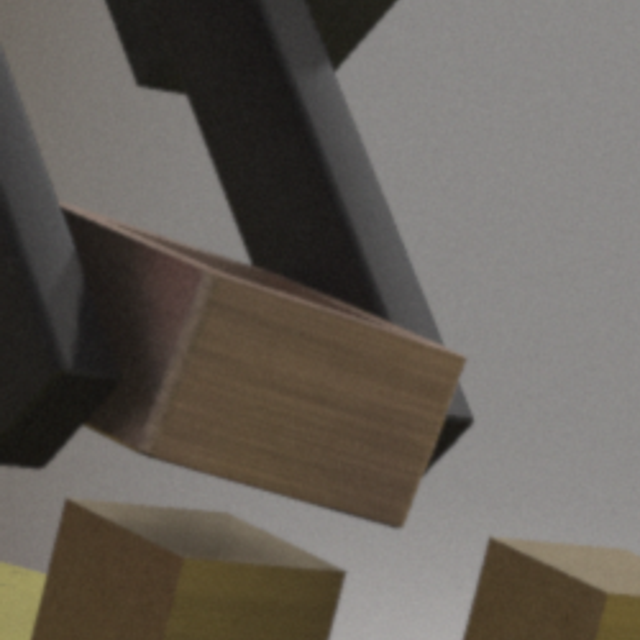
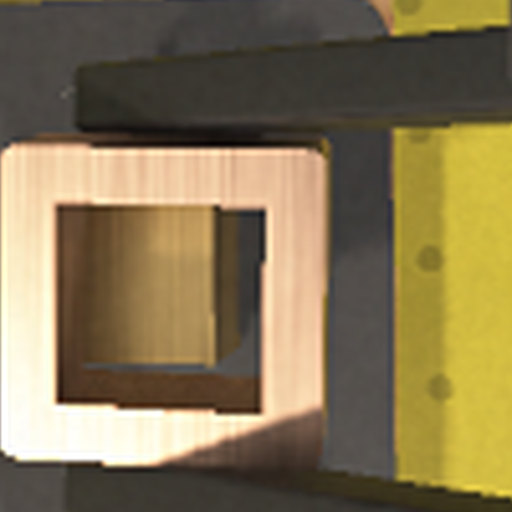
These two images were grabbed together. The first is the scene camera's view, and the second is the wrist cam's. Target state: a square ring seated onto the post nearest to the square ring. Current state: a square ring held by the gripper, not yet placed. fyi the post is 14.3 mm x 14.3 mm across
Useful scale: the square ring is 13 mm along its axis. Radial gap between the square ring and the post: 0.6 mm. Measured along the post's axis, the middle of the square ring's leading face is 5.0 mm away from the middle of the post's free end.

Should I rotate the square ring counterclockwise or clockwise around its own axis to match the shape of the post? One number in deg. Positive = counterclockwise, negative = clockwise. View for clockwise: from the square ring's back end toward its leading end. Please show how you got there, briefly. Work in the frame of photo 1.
Across its leading end, its midline runs from (46, 408) to (311, 485)
Matched to the post, that would run from (49, 410) to (308, 484)
So it's rolled about 2° clockwise
Answer: 2

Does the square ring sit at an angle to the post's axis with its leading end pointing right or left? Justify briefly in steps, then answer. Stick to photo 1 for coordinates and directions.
Leading end at (182, 448)
10 mm back along its center line: (232, 316)
If it were straight, that would be at (216, 313)
The difference has a component of 16.0 px right
At about 14.45 px/mm, that's 16.0 / 14.45 = 1.1 mm
Its back end leans asin(1.1 / 10) = 6° that way, so its leading end points left
Answer: left

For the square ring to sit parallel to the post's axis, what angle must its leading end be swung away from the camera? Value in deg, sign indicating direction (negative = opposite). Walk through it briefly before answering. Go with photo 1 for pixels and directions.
If it were straight, the square ring would be seen about 80° from end-on
It's seen about 85° from end-on
Its back end leans 85 - 80 = 5° away from the camera, so its leading end points toward the camera
Answer: 5

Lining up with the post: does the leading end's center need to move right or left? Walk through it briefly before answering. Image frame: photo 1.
Leading end at (182, 448), post at (206, 534)
Gap along the axis ≈ 5.0 mm
Pushed straight on, it lands at (166, 514)
Its miss has a component of 44.0 px left
Scale that way ≈ 14.43 px/mm
Offset = 44.0 / 14.43 = 3.0 mm
Answer: right

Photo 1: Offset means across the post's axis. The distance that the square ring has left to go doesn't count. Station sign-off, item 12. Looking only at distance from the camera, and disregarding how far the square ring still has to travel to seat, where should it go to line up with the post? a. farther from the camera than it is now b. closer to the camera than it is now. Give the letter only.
b

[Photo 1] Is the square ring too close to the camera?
No.
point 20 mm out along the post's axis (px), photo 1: (274, 262)
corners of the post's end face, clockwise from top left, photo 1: (65, 497), (227, 512), (346, 571), (184, 558)
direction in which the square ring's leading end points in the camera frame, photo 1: [-0.36, 0.93, 0.04]
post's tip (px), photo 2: (128, 279)
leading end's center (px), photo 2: (177, 279)
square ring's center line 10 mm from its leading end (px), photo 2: (163, 300)
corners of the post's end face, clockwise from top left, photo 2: (45, 197), (212, 195), (214, 364), (46, 362)
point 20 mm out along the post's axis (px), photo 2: (90, 285)
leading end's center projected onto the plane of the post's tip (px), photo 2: (184, 278)
